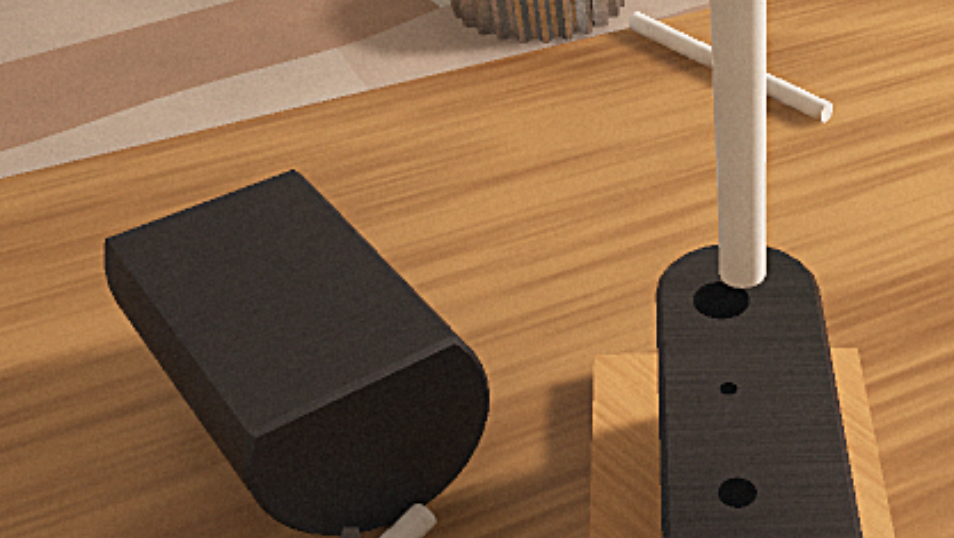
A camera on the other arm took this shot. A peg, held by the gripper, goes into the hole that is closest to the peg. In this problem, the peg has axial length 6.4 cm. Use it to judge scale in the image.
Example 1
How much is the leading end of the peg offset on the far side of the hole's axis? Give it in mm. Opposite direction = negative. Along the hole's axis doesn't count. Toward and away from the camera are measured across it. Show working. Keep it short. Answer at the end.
Bottom at (742, 273), hole at (737, 492)
Gap along the axis ≈ 29.0 mm
Pushed straight in, it lands at (737, 465)
Its miss has a component of 27.1 px further from the camera
Scale that way ≈ 6.18 px/mm
Offset = 27.1 / 6.18 = 4.4 mm
Answer: 4.4

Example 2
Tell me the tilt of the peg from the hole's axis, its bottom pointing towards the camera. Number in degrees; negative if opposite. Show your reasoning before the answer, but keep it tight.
If it were straight, the peg would be seen about 52° from end-on
It's seen about 52° from end-on
Its rear end leans 52 - 52 = 0°
Answer: 0
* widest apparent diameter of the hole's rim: 39 px
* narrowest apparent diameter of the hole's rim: 30 px
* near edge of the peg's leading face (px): (742, 287)
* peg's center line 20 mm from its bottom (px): (739, 80)
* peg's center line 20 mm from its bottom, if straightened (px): (747, 79)
